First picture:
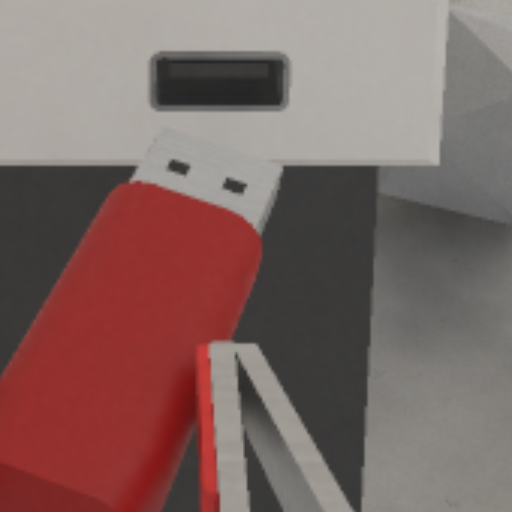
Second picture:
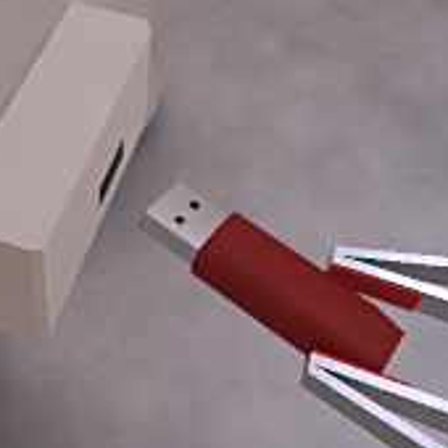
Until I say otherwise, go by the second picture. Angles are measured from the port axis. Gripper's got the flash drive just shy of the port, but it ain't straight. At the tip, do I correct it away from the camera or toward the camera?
Toward
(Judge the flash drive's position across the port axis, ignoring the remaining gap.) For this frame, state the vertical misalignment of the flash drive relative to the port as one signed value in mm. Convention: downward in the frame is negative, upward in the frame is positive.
-2.9 mm
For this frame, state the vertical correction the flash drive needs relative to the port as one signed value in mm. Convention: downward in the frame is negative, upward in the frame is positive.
+2.9 mm
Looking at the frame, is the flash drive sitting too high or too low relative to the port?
Too low
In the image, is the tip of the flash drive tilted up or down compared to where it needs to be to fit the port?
up
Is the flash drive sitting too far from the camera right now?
Yes
